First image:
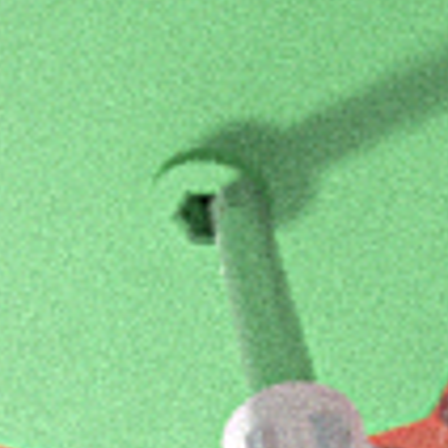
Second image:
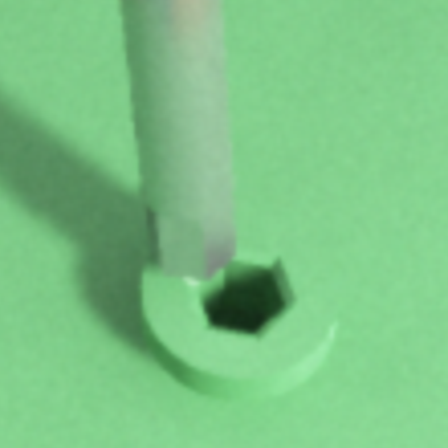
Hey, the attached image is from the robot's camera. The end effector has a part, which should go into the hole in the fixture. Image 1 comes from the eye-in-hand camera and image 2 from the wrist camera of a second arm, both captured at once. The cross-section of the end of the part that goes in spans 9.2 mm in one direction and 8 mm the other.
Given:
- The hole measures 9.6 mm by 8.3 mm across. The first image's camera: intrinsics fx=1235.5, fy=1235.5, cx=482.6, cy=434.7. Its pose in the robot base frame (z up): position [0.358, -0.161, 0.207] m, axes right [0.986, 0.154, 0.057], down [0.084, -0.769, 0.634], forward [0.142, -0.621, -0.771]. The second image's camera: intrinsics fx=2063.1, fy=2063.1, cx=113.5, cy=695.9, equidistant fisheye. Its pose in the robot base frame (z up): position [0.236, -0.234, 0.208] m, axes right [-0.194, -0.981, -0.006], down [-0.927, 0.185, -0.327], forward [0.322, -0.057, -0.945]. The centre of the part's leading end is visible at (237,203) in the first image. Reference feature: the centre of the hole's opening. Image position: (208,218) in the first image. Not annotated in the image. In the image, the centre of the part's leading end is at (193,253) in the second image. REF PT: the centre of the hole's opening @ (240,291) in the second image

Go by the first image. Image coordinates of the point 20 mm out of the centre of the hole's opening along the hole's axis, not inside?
(193,284)

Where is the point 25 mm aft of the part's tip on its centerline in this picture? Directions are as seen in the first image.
(256,281)

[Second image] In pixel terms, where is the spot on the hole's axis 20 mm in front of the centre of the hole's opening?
(250,184)

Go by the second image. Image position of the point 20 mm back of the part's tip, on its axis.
(181,114)

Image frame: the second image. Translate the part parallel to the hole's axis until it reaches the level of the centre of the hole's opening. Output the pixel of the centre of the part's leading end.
(193,258)

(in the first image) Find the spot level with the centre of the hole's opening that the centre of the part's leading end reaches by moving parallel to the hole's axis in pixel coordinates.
(238,200)

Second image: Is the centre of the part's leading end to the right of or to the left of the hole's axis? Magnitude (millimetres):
5 mm left

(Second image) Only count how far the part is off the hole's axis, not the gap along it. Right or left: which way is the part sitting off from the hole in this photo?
left

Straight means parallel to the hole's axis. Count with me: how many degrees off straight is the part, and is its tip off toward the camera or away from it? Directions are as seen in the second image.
10.6 degrees, toward the camera.

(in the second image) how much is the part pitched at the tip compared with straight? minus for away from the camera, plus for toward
+10.6°

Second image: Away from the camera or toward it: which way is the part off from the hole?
away

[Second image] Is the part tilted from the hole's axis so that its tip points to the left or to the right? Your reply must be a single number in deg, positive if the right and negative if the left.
5.6

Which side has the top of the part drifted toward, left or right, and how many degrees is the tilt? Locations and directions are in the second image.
Left, 5.6°

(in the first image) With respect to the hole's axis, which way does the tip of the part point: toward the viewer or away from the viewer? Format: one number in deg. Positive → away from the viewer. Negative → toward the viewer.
4.3

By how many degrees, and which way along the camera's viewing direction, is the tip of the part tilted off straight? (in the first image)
4.3° away from the camera

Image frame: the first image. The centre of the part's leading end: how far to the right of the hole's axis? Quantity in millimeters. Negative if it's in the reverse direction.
4
